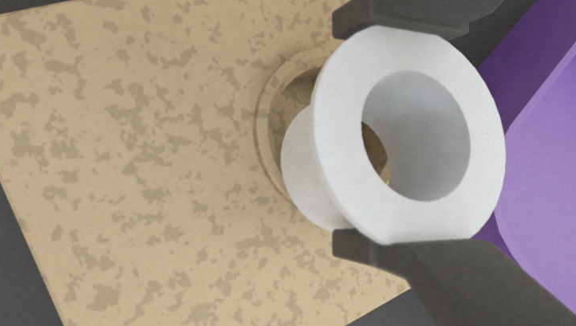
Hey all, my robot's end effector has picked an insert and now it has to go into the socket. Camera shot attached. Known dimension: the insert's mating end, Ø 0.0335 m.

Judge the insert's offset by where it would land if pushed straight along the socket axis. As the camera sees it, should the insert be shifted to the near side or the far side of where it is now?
the far side
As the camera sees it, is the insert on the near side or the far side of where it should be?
the near side
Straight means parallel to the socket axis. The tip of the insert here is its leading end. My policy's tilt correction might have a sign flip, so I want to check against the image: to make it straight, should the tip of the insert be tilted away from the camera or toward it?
The tip should be tilted away from the camera.
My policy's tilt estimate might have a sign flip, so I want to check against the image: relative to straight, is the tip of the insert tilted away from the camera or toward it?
The tip is tilted toward the camera.
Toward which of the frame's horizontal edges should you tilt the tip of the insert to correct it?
Toward the top edge
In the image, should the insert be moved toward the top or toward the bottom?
Top
